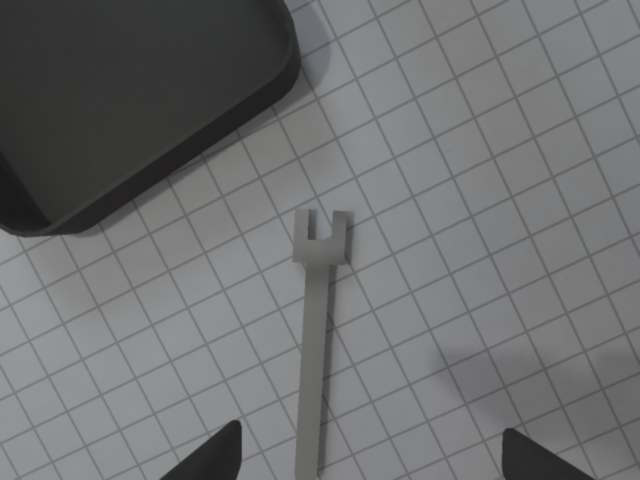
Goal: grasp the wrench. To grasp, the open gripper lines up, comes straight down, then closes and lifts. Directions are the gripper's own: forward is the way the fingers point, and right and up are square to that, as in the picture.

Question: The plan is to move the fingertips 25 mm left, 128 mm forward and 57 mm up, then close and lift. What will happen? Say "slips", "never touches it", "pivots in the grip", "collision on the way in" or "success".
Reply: success

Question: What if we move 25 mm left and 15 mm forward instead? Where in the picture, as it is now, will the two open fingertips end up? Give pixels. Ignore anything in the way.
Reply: [179, 413] and [404, 420]

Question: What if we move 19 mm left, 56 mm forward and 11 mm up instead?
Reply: [231, 341] and [402, 345]
